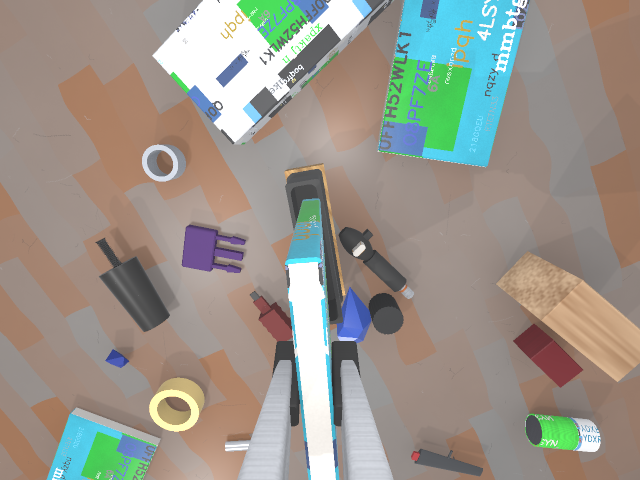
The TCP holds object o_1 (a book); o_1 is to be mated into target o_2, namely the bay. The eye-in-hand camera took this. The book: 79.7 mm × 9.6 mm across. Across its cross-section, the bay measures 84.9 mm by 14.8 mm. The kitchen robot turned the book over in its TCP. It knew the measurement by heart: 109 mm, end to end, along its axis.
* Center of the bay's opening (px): (315, 257)
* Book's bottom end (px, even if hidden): (316, 268)
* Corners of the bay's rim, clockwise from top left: (289, 187), (315, 183), (339, 319), (315, 323)
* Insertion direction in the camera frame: [0.00, -0.28, 0.96]
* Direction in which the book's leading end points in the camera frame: [0.00, -0.28, 0.96]
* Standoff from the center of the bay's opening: 10 mm
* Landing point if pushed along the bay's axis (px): (317, 263)
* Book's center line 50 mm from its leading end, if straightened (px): (316, 305)

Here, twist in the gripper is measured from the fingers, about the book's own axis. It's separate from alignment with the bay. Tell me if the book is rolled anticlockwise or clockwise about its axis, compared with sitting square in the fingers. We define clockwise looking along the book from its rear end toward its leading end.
Anticlockwise

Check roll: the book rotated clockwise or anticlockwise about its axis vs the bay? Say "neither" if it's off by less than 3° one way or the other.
Clockwise

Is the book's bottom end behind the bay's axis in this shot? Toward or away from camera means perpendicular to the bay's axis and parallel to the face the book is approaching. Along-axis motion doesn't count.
Yes

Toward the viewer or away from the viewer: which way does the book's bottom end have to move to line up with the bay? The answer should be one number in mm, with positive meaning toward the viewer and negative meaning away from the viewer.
4
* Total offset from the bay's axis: 4 mm
